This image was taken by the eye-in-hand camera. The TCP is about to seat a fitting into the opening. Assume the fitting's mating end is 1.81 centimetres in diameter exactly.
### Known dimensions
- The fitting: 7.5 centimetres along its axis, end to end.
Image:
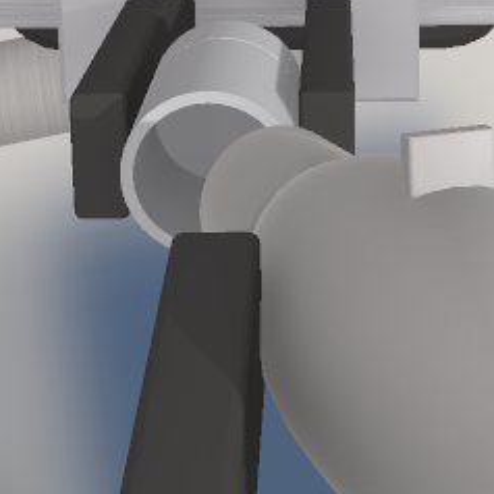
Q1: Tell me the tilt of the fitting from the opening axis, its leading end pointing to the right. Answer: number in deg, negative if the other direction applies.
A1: -16

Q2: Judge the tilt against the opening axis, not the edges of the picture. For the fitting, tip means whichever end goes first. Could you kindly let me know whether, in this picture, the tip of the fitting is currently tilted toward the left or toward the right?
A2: The tip is tilted toward the left.

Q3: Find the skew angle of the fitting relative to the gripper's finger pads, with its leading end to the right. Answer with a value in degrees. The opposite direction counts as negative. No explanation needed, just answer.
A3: -19

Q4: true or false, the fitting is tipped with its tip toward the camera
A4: false

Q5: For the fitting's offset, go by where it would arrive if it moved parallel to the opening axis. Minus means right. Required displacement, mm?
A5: 8.2 mm

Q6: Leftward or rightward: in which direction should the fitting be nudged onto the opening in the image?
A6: Leftward
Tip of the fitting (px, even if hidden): (275, 203)
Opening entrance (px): (209, 175)
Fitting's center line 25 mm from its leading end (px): (345, 262)
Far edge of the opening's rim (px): (198, 244)
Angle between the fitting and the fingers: 28°
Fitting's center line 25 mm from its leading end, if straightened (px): (262, 323)
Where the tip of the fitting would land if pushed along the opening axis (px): (278, 175)
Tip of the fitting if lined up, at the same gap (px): (202, 203)
